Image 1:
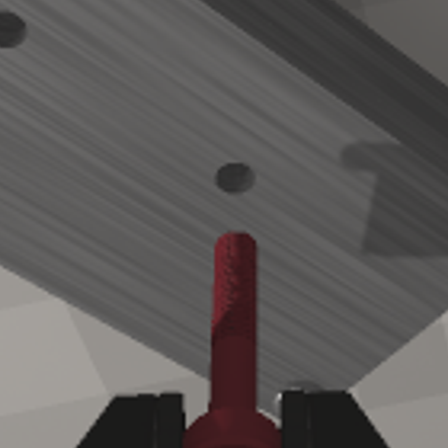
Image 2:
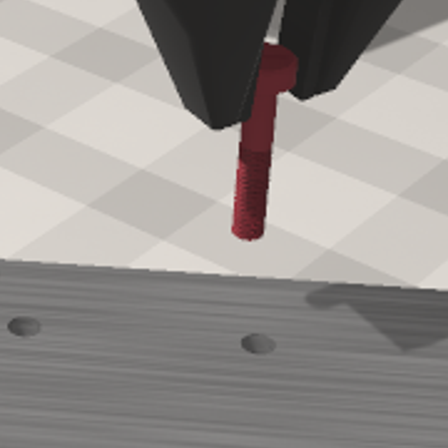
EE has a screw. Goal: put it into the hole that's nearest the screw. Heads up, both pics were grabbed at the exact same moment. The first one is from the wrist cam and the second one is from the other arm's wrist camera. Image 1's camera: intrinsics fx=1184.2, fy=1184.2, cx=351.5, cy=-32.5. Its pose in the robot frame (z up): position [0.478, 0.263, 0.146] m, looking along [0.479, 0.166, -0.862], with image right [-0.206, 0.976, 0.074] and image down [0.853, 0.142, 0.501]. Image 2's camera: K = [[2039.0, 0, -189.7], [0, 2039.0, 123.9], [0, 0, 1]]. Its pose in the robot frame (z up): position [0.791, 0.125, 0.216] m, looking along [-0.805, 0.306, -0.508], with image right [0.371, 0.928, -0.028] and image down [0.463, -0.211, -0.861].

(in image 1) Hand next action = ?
Move the screw 4.9 mm away from the camera. Then guide it straight in.
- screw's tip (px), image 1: [236, 245]
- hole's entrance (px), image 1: [235, 178]
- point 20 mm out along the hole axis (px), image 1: [233, 290]
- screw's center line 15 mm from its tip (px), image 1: [234, 346]
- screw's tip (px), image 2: [247, 232]
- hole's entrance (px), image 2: [258, 344]
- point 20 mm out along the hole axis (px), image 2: [269, 236]
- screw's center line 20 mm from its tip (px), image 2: [258, 119]
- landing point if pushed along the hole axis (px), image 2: [238, 327]
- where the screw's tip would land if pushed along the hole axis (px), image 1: [237, 149]
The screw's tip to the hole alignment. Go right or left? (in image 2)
right
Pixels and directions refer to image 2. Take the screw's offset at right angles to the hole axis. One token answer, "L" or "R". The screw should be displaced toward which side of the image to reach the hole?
R
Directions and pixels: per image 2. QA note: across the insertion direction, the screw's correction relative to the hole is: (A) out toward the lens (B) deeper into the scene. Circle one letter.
A
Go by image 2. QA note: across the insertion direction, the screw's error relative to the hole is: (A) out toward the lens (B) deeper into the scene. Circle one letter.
B
